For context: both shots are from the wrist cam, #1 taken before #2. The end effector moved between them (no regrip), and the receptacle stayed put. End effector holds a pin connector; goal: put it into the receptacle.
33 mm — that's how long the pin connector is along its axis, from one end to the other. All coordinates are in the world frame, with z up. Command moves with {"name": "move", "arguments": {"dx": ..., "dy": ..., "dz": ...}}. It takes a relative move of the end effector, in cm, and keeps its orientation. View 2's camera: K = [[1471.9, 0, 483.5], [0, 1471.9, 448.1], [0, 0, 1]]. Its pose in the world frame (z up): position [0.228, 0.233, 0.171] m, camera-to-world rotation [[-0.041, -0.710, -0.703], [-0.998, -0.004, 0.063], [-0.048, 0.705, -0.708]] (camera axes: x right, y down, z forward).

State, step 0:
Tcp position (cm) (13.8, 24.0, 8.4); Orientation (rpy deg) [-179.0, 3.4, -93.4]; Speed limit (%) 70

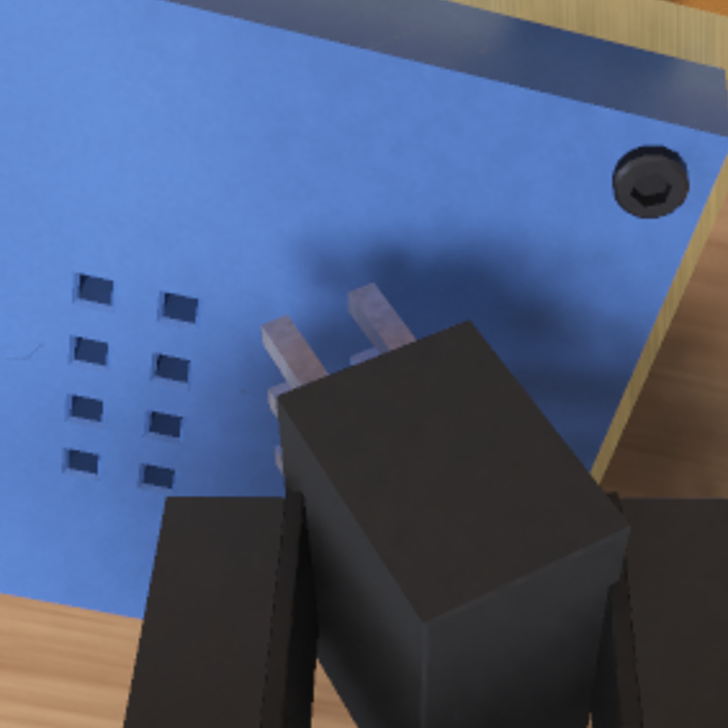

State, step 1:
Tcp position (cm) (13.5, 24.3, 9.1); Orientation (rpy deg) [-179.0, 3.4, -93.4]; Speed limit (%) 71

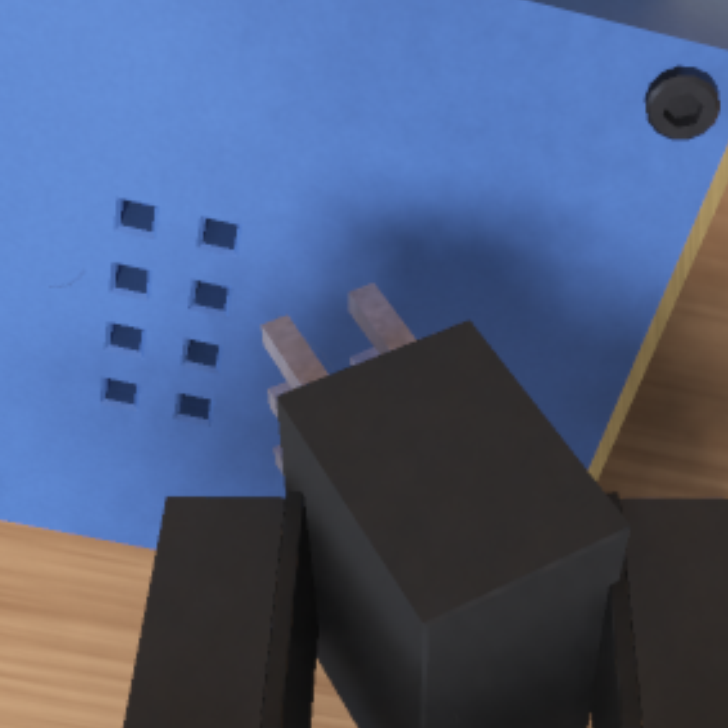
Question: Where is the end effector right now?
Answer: (13.5, 24.3, 9.1)
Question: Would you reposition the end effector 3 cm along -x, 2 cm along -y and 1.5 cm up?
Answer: {"name": "move", "arguments": {"dx": -3.0, "dy": -2.0, "dz": 1.5}}
